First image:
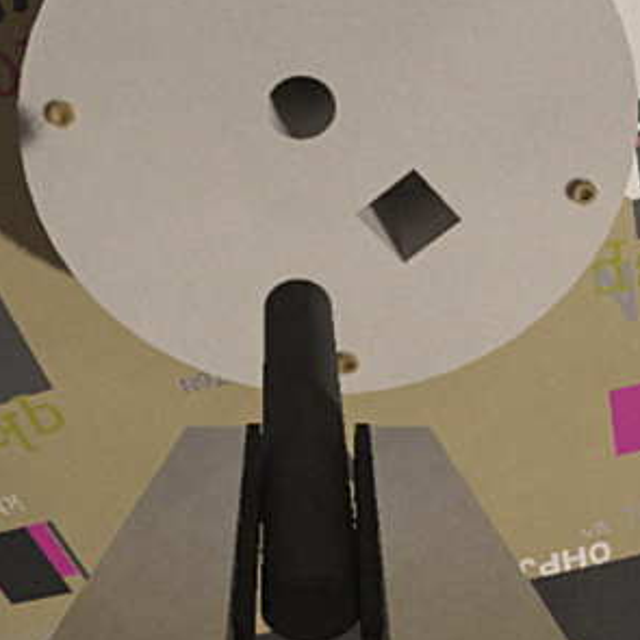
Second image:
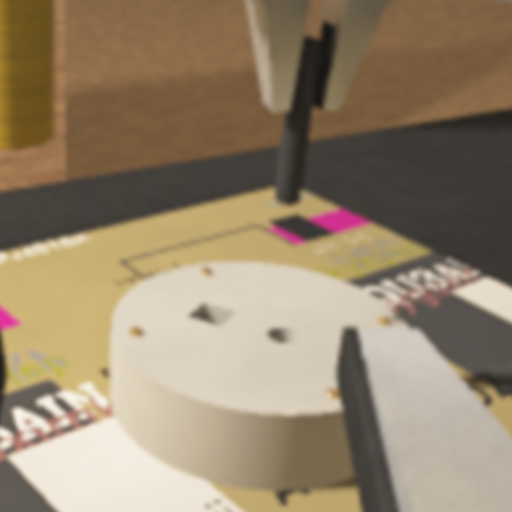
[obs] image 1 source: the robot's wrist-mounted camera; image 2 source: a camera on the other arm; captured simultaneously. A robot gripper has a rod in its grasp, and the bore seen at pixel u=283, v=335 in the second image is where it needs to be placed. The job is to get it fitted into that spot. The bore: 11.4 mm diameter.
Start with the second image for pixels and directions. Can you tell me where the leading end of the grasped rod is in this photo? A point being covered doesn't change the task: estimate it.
(287, 200)

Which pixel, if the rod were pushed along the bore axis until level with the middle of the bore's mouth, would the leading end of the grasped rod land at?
(271, 321)

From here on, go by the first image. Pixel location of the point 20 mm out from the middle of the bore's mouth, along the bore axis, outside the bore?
(300, 155)

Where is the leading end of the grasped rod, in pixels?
(297, 306)

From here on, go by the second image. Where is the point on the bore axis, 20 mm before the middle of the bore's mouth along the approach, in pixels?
(290, 283)

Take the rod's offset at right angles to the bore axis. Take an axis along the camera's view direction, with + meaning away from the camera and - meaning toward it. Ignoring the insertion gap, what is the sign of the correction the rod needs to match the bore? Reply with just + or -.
-

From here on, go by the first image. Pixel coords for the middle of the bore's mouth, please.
(301, 107)

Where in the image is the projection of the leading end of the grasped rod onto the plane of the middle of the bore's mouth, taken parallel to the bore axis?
(300, 164)

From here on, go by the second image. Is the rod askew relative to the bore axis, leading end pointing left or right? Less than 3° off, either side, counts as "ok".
ok

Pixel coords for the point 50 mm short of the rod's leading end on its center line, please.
(306, 44)

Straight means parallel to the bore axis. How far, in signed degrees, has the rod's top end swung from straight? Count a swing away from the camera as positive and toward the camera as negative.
-3°

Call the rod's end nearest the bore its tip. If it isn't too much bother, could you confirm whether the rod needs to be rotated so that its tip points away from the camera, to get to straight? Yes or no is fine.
No

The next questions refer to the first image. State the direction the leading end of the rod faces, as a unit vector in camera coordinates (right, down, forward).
[-0.03, -0.64, 0.77]
